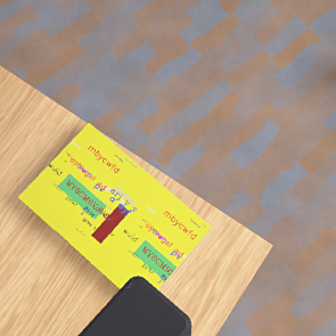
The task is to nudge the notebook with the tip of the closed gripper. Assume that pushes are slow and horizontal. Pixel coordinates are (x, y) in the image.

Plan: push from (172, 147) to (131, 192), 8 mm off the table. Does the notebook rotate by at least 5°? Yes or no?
No
